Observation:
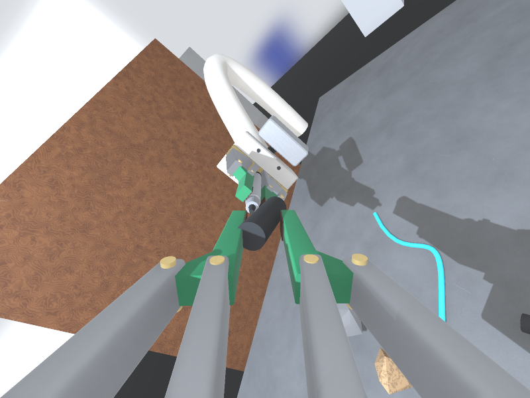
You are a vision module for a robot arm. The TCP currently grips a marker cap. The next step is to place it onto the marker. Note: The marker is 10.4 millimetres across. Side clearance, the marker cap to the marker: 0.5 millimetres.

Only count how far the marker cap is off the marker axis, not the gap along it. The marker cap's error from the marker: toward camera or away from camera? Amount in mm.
Toward camera, 8.3 mm.

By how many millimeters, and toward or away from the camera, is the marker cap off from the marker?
8.3 mm toward the camera.

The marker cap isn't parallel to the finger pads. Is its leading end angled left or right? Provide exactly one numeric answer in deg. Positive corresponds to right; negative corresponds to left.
+18.1

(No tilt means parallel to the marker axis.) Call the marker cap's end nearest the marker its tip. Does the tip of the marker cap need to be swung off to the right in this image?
No.

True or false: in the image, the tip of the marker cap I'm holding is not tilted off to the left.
True

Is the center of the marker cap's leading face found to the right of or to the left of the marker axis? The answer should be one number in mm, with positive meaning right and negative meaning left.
+15.4

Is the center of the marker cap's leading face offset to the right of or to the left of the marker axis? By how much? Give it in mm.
15.4 mm right
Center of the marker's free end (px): (251, 211)
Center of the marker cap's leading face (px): (275, 207)
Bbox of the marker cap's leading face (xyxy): [264, 196, 286, 217]
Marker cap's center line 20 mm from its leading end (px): (265, 218)
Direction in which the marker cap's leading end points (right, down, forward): [0.30, -0.27, 0.91]
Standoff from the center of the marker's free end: 14.5 mm
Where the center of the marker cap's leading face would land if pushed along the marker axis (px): (274, 200)
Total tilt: 18.1°
